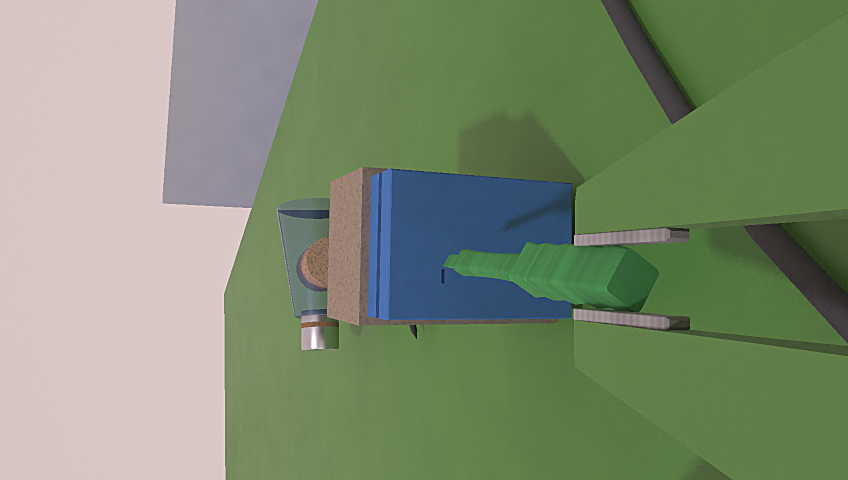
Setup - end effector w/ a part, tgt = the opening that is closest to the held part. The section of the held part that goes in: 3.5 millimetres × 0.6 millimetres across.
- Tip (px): (447, 260)
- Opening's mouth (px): (443, 276)
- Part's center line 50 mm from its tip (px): (562, 272)
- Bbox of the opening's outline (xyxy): [441, 268, 445, 283]
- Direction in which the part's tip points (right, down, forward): [-0.38, -0.02, 0.93]
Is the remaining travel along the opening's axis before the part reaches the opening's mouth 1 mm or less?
No
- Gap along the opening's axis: 12 mm
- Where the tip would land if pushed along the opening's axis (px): (428, 261)
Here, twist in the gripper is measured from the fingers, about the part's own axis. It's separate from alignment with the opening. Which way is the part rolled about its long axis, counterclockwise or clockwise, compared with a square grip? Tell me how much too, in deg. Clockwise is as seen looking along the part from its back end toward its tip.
Clockwise, 31°
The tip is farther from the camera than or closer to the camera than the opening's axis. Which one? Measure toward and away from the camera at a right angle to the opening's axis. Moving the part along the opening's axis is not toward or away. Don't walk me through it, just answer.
Closer
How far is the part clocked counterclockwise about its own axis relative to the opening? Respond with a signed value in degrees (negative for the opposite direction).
-31
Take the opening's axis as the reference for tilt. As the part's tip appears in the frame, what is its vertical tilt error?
Tip tilted up
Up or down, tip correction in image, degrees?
Down 3°
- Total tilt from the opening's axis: 3°
